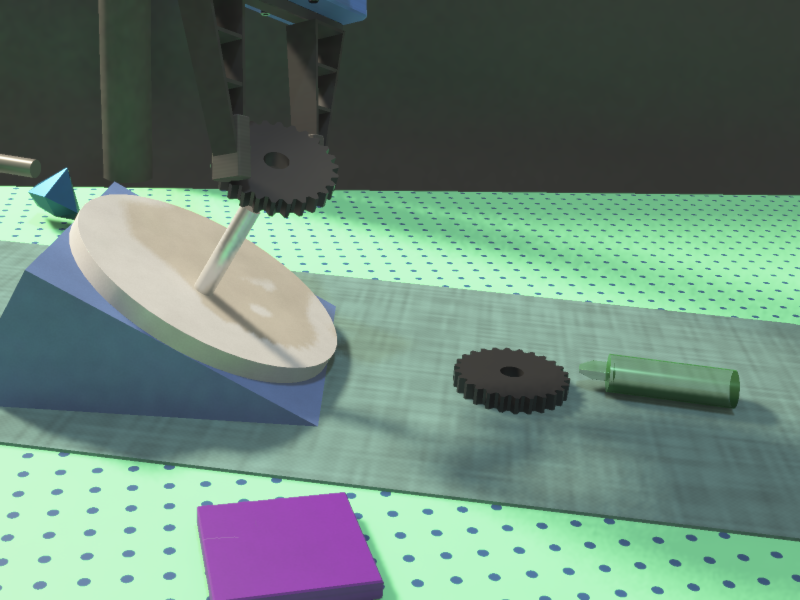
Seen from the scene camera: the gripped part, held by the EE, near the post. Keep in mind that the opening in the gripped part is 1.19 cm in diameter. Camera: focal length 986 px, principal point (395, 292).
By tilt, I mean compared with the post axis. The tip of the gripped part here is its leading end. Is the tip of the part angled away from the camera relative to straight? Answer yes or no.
yes
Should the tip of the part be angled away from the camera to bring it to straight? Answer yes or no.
no
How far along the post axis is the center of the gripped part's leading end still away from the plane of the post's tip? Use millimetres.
19.0 mm
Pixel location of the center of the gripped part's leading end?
(273, 174)
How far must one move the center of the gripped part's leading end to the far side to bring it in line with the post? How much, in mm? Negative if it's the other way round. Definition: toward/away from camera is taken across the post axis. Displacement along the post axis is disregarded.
-1.4
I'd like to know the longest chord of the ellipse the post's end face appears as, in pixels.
21
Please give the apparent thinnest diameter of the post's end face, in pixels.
7
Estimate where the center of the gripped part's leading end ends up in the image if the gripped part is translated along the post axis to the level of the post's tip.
(253, 208)
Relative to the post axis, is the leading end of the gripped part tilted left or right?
Right
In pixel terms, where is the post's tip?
(251, 208)
